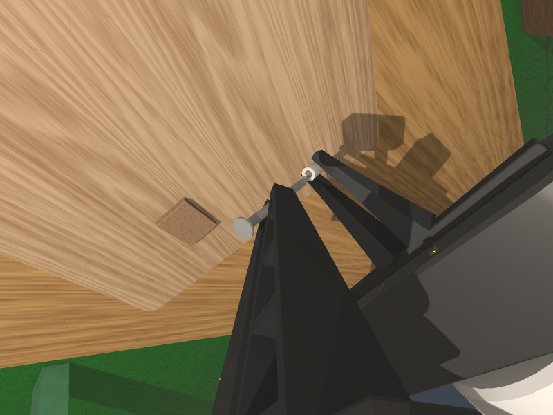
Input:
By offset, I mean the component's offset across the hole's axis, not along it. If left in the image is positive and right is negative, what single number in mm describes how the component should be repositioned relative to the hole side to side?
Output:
+2.3 mm
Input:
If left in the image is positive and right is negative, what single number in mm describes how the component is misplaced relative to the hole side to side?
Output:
-2.3 mm
